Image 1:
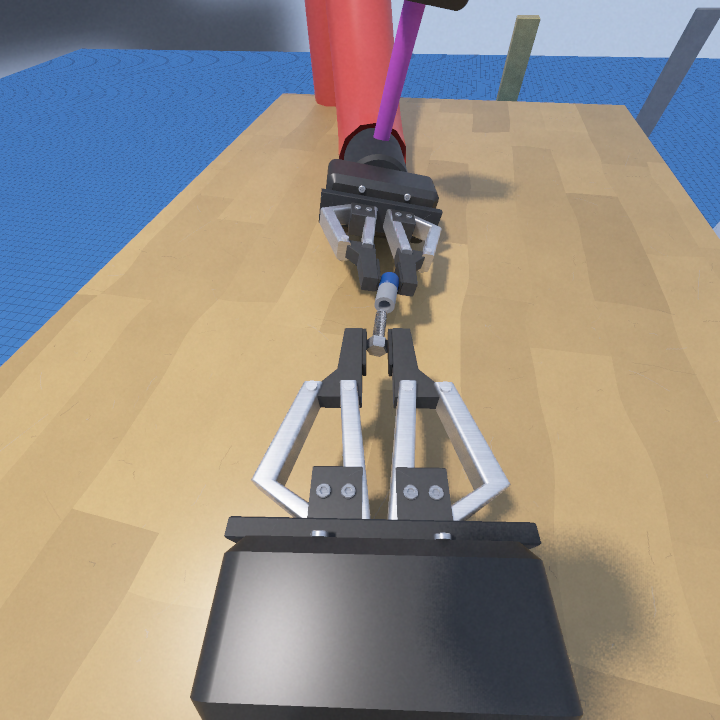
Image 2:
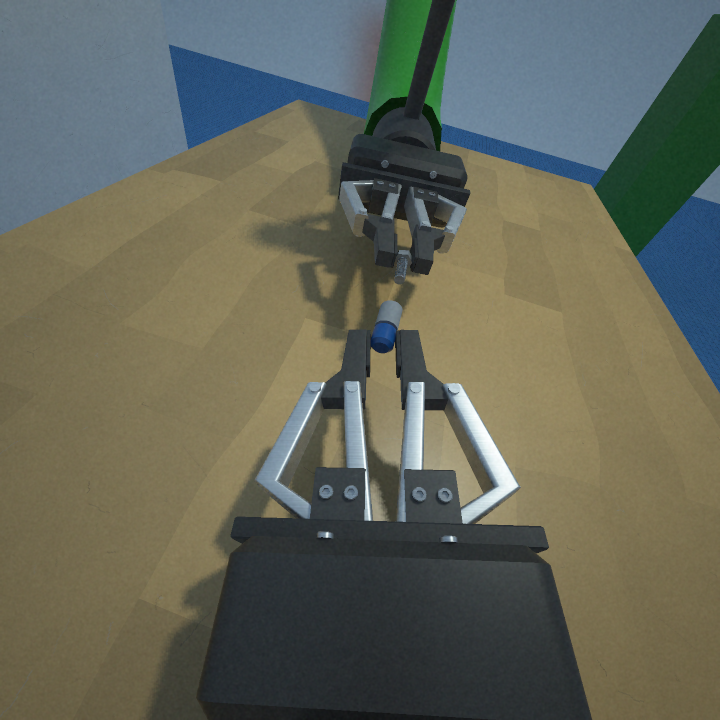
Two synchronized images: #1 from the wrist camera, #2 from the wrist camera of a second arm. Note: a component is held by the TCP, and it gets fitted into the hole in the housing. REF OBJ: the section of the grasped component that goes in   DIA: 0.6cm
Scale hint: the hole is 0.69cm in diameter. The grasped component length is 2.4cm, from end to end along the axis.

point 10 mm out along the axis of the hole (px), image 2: (394, 295)
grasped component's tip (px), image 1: (381, 313)
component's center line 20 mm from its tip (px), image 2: (402, 260)
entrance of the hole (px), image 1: (384, 305)
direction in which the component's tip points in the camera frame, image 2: [-0.18, 0.71, -0.68]
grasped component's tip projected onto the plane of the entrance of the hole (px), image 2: (394, 299)
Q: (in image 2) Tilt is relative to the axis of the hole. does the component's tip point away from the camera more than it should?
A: no
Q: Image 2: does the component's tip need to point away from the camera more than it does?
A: yes
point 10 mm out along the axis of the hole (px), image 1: (382, 317)
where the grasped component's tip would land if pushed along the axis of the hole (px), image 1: (385, 295)
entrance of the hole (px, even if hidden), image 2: (391, 308)
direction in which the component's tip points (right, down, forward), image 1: [0.13, -0.82, 0.56]
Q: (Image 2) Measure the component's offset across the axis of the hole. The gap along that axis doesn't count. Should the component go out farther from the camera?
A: Yes
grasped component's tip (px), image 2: (399, 280)
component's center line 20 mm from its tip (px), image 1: (377, 344)
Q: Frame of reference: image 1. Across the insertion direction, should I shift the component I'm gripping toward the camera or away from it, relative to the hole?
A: I should shift it away from the camera.
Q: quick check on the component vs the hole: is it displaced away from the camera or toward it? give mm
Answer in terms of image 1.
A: toward the camera, 6.7 mm
